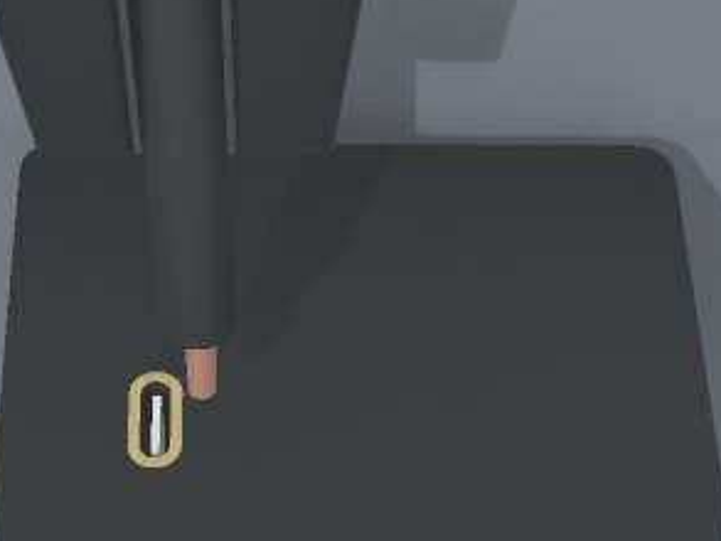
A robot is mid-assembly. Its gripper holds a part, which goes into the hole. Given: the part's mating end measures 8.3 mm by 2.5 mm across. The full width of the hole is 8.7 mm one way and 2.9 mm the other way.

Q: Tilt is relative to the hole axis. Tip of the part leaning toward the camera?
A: Yes
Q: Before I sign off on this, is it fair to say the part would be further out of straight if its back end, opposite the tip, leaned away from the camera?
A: Yes
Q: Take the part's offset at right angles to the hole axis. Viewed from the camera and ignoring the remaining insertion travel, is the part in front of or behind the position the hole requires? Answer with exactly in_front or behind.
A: behind
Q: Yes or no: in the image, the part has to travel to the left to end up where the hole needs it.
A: Yes
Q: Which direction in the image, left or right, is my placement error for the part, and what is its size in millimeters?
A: Right, 4.8 mm
